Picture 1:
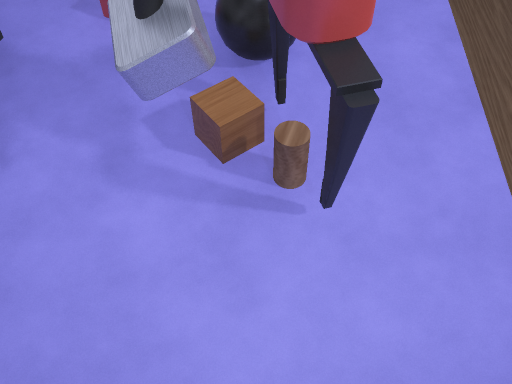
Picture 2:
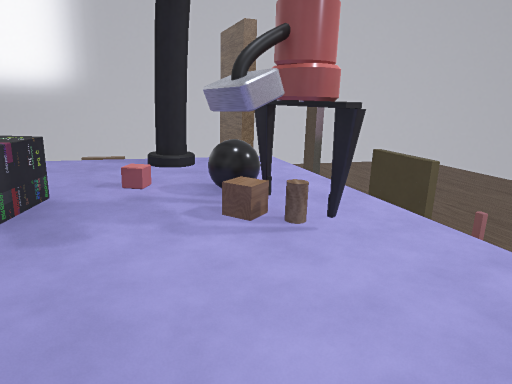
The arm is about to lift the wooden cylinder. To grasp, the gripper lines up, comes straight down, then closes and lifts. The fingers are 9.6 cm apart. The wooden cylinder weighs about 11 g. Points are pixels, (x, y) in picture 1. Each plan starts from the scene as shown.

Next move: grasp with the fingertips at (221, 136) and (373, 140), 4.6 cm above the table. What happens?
The fingers miss it, and close on air.

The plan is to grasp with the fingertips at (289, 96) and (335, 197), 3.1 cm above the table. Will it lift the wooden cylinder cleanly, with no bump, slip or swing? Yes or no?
No
